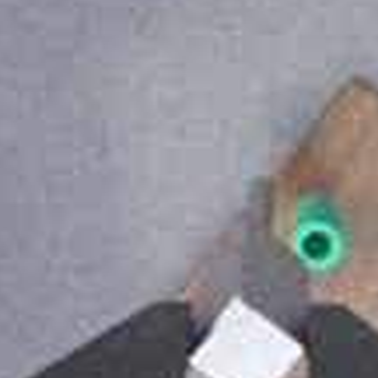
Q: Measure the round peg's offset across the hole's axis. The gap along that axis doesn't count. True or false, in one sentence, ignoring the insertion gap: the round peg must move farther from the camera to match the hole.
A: True, it must move farther from the camera.

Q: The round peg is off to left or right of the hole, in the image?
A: Left

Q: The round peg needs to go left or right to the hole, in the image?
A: Right

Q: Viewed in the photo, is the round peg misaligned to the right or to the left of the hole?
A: Left
